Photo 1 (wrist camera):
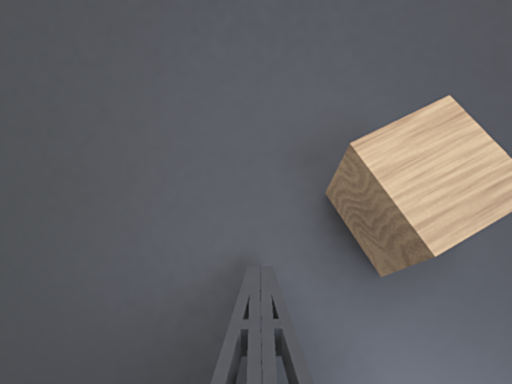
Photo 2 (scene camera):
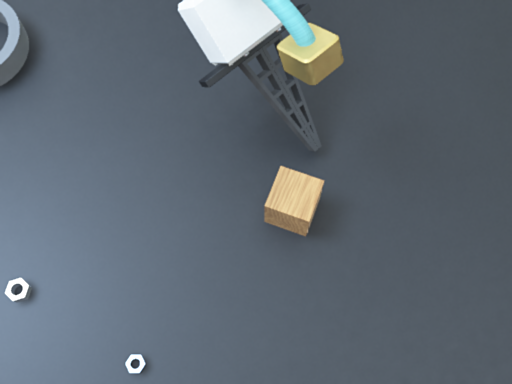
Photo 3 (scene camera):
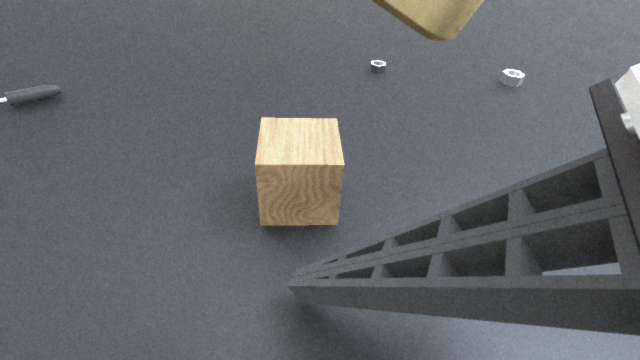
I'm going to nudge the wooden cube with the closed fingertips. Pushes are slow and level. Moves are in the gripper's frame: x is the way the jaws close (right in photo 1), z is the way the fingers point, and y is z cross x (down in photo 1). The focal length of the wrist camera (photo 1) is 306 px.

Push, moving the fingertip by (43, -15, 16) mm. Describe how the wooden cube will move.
It slides along with almost no turn.

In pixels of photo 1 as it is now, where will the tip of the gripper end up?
(377, 214)

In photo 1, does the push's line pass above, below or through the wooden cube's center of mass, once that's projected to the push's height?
Through it

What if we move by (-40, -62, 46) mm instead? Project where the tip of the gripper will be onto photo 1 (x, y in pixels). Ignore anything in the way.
(154, 76)

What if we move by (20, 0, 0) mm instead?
(319, 277)
